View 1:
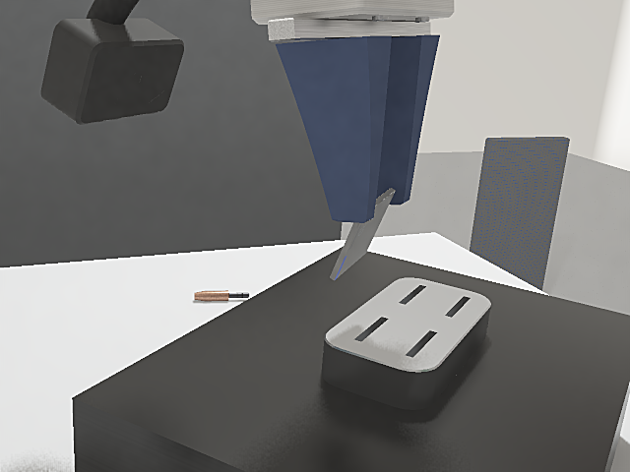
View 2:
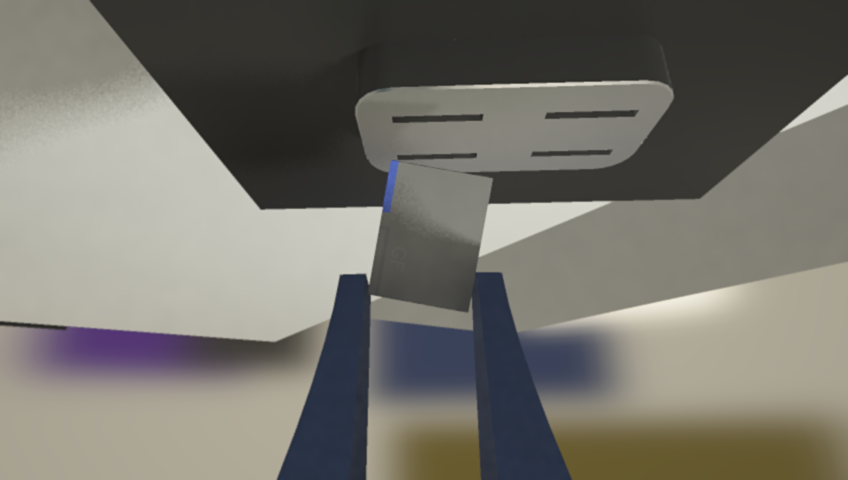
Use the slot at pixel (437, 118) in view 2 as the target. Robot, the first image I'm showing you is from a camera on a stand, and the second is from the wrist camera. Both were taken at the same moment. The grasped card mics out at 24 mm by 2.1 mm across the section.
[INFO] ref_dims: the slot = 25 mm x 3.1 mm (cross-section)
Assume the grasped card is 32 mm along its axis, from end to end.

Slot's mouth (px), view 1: [371, 328]
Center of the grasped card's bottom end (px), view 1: [348, 265]
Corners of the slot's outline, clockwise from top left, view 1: [353, 339], [381, 316], [388, 318], [361, 341]
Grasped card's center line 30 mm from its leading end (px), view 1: [375, 205]
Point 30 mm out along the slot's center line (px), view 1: [379, 254]
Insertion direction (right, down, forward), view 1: [-0.08, 0.95, 0.31]
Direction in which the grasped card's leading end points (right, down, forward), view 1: [-0.30, 0.73, 0.61]
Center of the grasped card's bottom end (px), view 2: [441, 169]
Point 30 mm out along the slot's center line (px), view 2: [440, 219]
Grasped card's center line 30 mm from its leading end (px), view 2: [419, 294]
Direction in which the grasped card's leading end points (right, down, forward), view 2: [0.18, -0.98, -0.03]
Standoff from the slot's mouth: 22.6 mm
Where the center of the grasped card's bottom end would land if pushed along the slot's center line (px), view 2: [439, 89]
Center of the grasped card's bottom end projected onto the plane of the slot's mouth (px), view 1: [343, 319]
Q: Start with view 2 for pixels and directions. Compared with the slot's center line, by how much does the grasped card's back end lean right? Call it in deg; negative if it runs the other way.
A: -12
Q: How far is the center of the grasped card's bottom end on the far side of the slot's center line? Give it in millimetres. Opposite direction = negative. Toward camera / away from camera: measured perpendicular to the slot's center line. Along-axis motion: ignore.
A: -12.4
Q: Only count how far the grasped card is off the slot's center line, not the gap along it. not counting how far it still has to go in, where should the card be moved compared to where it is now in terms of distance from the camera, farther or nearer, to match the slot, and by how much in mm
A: farther, 12.4 mm
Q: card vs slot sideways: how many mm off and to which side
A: 0.7 mm, right
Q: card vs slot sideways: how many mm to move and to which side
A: 0.7 mm, left
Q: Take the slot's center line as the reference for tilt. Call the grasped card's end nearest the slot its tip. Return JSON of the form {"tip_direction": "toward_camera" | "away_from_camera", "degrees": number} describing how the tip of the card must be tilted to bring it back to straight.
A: {"tip_direction": "away_from_camera", "degrees": 22}
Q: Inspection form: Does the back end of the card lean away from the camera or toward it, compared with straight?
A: The back end leans 22° away from the camera.
